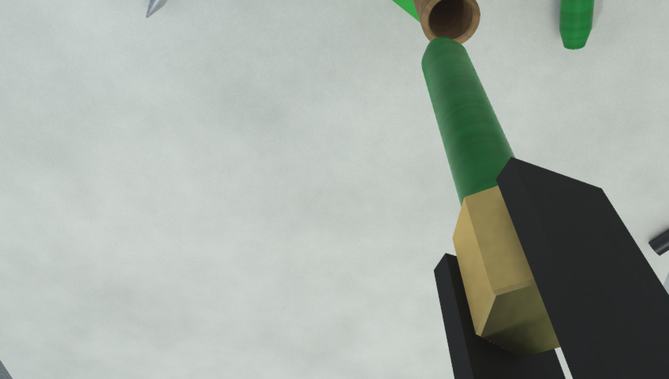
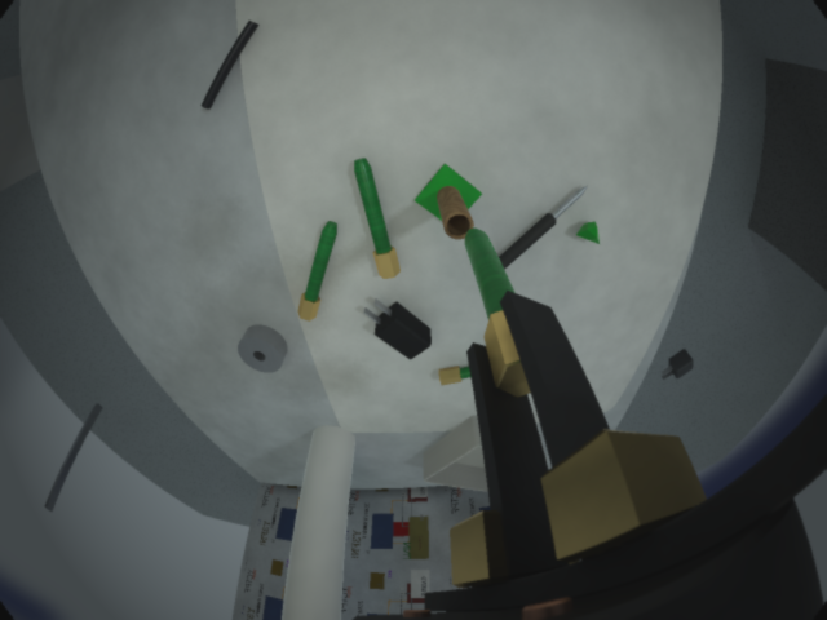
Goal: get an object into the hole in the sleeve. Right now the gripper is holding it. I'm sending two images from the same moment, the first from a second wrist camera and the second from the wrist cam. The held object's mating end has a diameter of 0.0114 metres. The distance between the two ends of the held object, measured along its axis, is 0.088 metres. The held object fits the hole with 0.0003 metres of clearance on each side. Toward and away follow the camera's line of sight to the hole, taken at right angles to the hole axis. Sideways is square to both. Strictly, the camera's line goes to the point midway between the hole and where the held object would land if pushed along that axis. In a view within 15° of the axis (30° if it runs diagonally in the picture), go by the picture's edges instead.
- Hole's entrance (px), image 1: (450, 19)
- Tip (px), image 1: (440, 50)
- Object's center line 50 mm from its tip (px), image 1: (480, 159)
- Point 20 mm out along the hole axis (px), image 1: (463, 48)
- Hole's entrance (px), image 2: (458, 225)
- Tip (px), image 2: (474, 235)
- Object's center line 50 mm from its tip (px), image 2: (497, 294)
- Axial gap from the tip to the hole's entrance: 17 mm
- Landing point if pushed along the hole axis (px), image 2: (468, 222)
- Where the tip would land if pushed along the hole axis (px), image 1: (431, 26)

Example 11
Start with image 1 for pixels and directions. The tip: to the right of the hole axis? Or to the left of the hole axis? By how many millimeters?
Left, 5 mm

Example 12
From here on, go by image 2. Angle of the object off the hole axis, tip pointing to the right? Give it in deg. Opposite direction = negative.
0
